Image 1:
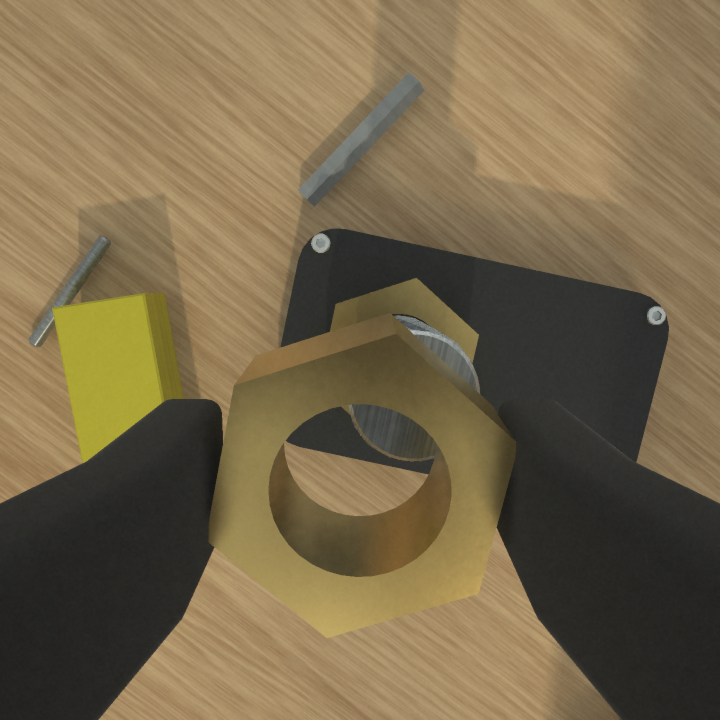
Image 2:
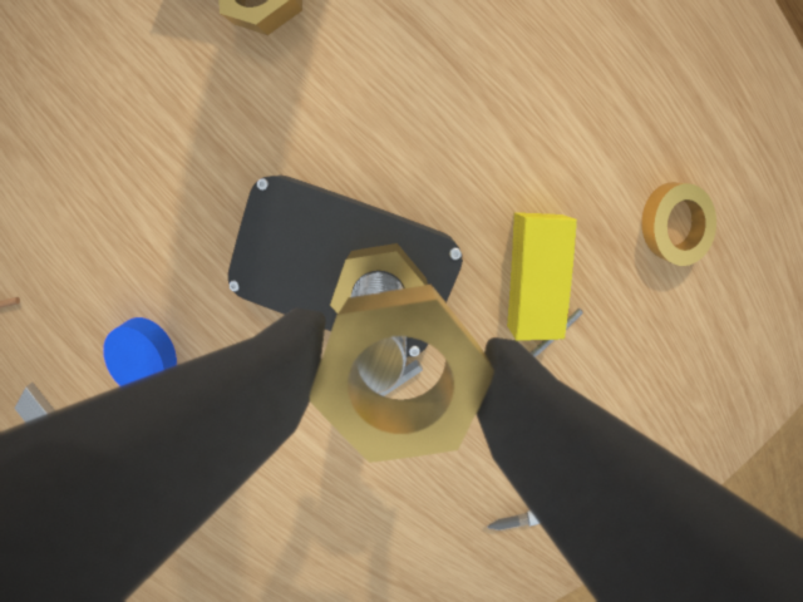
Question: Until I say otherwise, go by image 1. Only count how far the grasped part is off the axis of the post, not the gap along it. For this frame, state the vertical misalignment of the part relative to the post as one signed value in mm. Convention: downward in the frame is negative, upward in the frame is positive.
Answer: -7 mm
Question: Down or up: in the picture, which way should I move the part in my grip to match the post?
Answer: up
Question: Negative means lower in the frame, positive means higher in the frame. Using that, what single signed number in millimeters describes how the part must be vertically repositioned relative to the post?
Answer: +7 mm
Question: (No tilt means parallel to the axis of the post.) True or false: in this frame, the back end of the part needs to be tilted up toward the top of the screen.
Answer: True
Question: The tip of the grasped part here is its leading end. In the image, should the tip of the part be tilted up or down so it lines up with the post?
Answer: down
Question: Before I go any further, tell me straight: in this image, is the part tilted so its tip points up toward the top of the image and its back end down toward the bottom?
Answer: Yes
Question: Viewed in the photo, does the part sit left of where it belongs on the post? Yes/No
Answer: Yes
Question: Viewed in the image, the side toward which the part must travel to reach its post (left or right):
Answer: Right
